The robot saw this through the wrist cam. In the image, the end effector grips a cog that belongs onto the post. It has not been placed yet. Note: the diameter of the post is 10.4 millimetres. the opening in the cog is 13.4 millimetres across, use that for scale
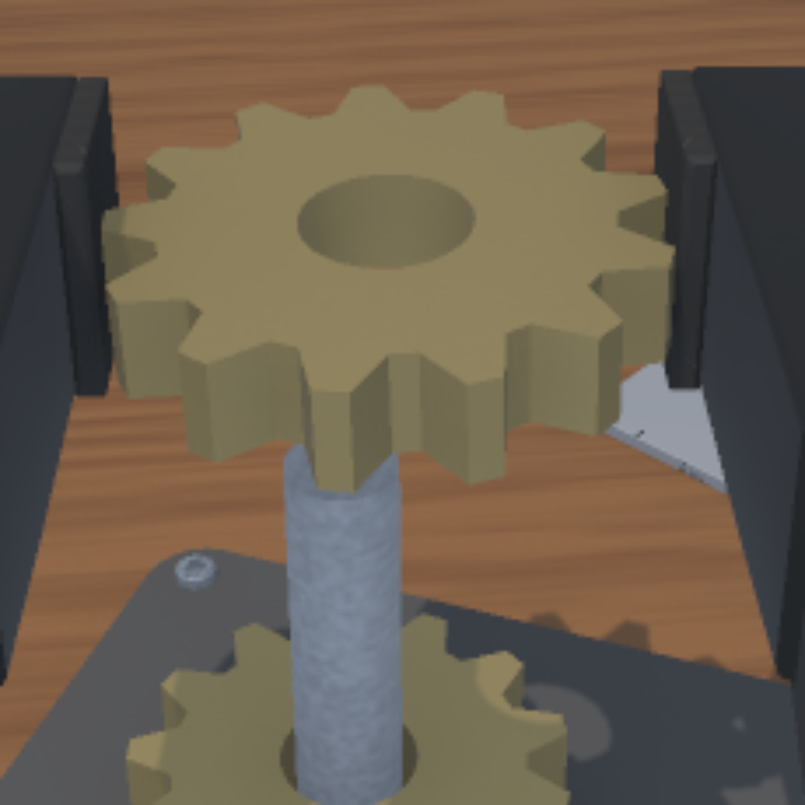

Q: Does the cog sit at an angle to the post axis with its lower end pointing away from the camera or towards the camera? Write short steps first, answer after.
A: Lower end at [389, 312]
10 mm back along its center line: [385, 201]
If it were straight, that would be at [388, 199]
The difference has a component of 1.8 px towards the camera
At about 6.59 px/mm, that's 1.8 / 6.59 = 0.3 mm
Its top leans asin(0.3 / 10) = 2° that way, so its lower end points away from the camera
So: away

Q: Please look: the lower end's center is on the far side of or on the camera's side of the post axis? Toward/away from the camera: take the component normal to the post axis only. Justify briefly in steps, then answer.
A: Lower end at [389, 312], post at [341, 464]
Gap along the axis ≈ 23.7 mm
Pushed straight on, it lands at [392, 552]
Its miss has a component of 88.4 px towards the camera
Scale that way ≈ 7.33 px/mm
Offset = 88.4 / 7.33 = 12.1 mm
So: camera's side

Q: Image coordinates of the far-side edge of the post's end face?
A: [341, 430]

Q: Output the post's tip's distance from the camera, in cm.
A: 17.5 cm

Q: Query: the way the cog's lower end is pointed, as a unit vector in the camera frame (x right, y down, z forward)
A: [0.03, 0.86, 0.51]

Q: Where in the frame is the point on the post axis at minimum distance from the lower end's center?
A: [335, 234]
